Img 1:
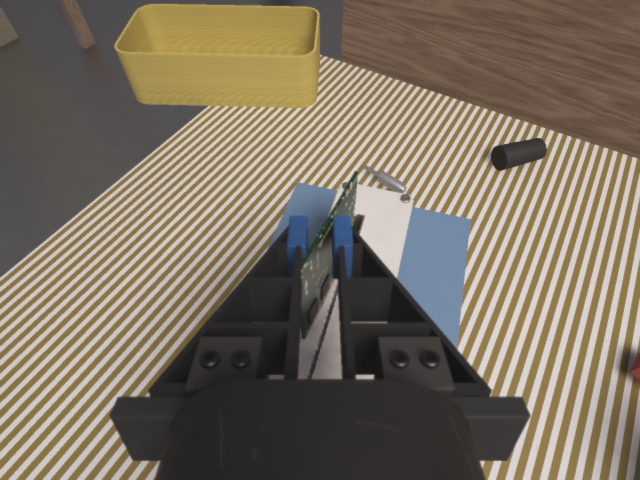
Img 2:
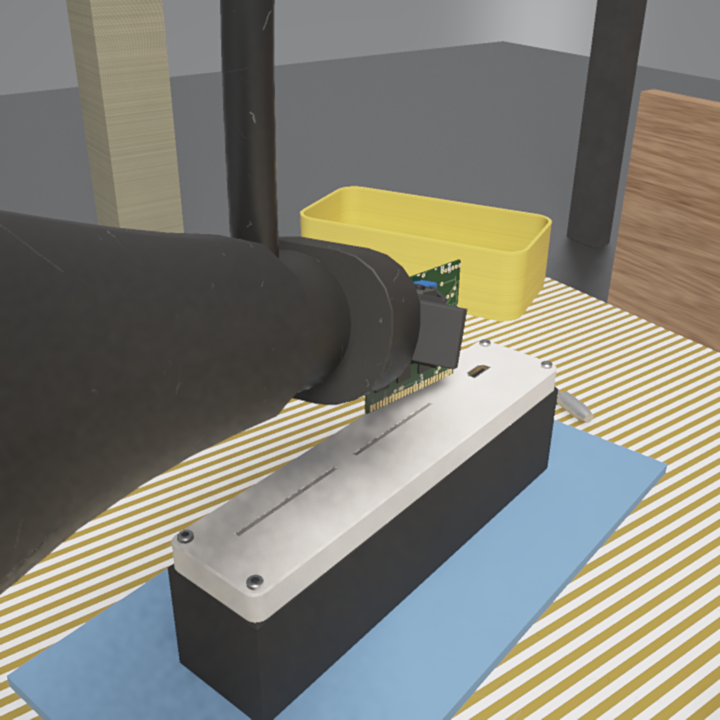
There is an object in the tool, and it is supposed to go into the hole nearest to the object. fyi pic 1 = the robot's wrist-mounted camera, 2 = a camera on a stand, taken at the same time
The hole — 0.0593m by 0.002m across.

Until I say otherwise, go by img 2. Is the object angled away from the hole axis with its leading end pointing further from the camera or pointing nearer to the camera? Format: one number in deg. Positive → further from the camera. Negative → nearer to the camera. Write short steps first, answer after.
If it were straight, the object would be seen about 59° from end-on
It's seen about 59° from end-on
Its back end leans 59 - 59 = 0°
=> 0

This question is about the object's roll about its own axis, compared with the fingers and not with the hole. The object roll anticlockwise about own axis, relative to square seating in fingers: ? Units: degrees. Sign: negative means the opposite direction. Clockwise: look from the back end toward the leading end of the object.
-25

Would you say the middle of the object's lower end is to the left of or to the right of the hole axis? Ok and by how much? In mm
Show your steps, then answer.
Leading end at [410, 392], hole at [394, 427]
Gap along the axis ≈ 10.9 mm
Pushed straight in, it lands at [410, 411]
Its miss has a component of 14.4 px to the right
Scale that way ≈ 2.06 px/mm
Offset = 14.4 / 2.06 = 7.0 mm
=> Right, 7.0 mm

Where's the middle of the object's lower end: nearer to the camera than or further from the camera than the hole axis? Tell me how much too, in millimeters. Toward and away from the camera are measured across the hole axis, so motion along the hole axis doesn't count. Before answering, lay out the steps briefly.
Img 2: leading end at [410, 392], hole at [394, 427]
Img 1: leading end at [328, 291], hole at [324, 328]
Let g be the gap along the axis, d the offset away from img 2's camera, and s the offset to the right in img 2
s ≈ 7.0 mm
In img 2 it looks 16.9 mm out along the axis: 0.84 g + 0.55 d - 0.01 s = 16.9
In img 1 it looks 19.0 mm out along the axis: 0.4 g + 0.86 d + 0.32 s = 19.0
Solving: g = 10.7 mm, d = 14.5 mm
=> Further, 14.5 mm

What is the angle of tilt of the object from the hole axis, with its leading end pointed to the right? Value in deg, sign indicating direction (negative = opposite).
0

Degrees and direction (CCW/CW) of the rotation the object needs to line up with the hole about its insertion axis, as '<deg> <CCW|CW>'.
9 CCW
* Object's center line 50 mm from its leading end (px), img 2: [414, 299]
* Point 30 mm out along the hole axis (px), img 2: [396, 372]
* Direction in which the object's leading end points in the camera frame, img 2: [-0.01, 0.88, 0.47]
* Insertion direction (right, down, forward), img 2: [-0.01, 0.88, 0.47]
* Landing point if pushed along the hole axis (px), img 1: [327, 300]
